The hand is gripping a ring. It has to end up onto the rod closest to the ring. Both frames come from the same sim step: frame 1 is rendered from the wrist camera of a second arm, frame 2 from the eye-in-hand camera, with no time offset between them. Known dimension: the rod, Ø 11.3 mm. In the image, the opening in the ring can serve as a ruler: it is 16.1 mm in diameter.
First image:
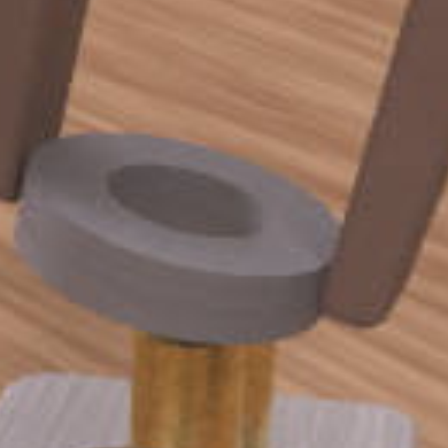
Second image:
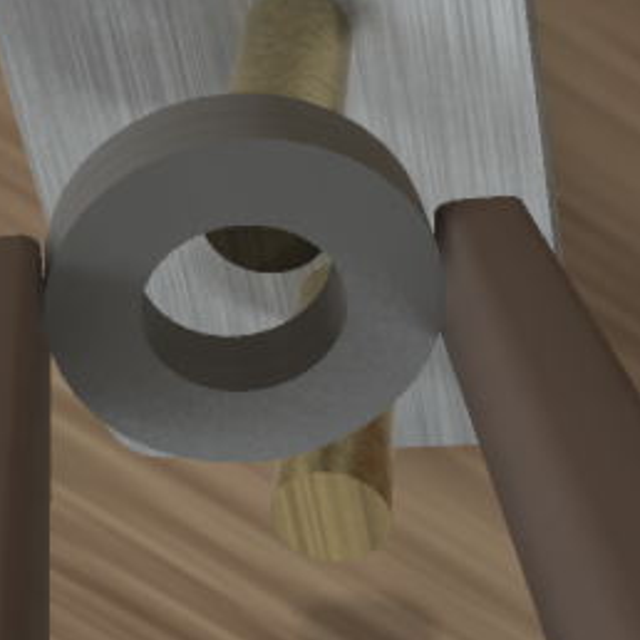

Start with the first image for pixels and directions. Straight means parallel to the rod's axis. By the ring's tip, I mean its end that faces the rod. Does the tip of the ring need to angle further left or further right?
Further right
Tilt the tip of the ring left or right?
Right
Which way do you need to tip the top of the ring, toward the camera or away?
away
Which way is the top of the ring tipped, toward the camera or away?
toward
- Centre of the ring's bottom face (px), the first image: (171, 267)
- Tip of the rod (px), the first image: (188, 325)
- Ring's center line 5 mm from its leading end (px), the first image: (183, 222)
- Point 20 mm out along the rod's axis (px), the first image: (196, 131)
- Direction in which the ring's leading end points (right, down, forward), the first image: [-0.26, 0.85, 0.47]
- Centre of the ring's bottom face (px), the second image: (234, 257)
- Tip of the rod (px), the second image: (265, 219)
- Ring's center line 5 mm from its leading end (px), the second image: (240, 293)
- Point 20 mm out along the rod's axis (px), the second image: (240, 366)
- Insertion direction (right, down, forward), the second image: [0.23, -0.50, 0.83]
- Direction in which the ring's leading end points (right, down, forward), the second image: [0.03, -0.50, 0.87]
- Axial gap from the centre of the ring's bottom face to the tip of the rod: 5.9 mm
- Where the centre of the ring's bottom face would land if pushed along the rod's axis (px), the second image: (241, 218)
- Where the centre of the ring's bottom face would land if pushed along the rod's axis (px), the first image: (169, 322)
